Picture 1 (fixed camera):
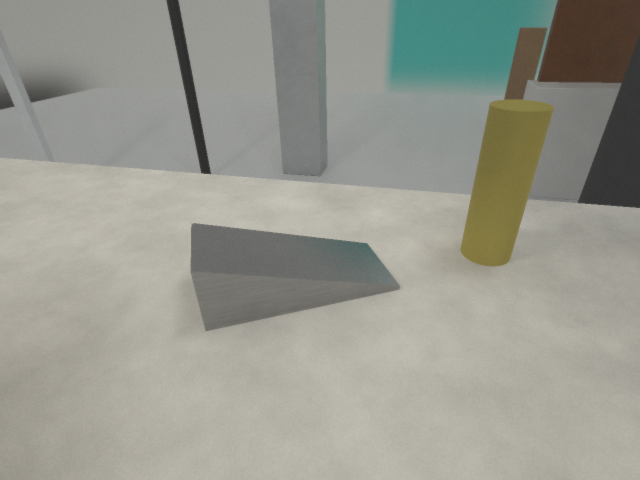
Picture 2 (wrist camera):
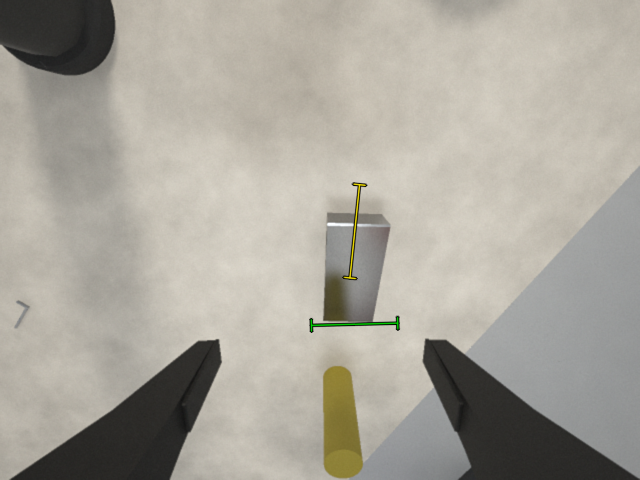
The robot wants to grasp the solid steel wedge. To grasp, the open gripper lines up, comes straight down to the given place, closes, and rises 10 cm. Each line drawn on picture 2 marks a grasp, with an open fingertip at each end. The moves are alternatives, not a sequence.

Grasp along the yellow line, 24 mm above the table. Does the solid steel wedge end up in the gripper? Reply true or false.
false

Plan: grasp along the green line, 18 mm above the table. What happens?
The fingers miss it, and close on air.
